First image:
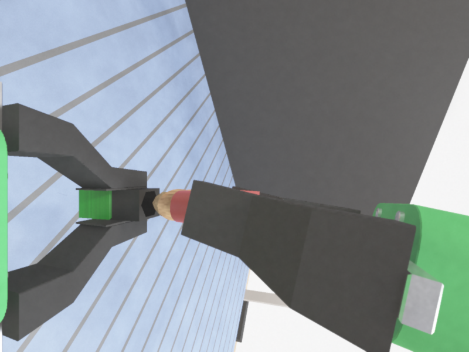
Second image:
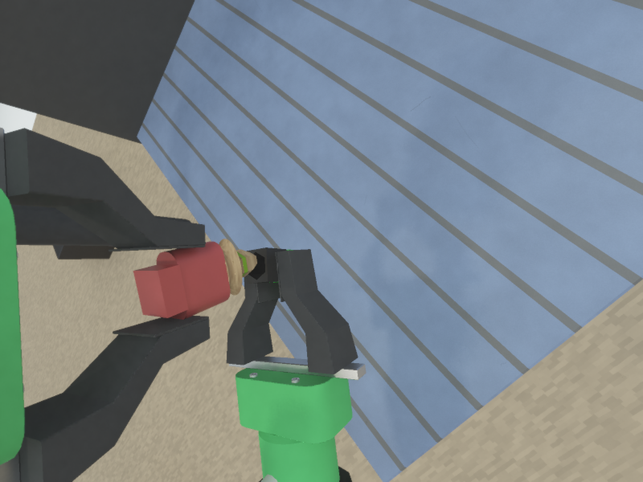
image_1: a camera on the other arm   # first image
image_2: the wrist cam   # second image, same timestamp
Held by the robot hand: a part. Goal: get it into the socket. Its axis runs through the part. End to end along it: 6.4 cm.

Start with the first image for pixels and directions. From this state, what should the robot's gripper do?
Swing the part's tail end 2 degrees toward the top of the picture and 15 degrees to the far side, pivoting on its tip. Roll it 5 degrees counterclockwise, as seen from its tail end. Move the part 0.6 mm toward the bottom of the picture and 3.6 mm to the near side. Then guide it straight in.
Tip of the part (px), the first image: [158, 202]
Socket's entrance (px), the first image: [150, 203]
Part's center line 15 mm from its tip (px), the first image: [175, 204]
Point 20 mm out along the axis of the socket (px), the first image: [179, 204]
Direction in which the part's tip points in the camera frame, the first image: [-0.86, 0.00, 0.51]
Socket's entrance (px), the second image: [256, 265]
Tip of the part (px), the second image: [252, 259]
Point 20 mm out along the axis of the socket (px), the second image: [230, 265]
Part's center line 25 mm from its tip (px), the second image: [219, 270]
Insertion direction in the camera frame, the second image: [0.55, 0.08, 0.83]
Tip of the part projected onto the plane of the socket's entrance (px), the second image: [255, 259]
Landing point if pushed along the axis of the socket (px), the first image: [153, 202]
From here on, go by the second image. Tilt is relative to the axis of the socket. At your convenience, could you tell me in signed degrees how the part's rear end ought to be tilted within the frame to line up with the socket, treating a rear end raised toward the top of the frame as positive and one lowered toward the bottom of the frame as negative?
+15°
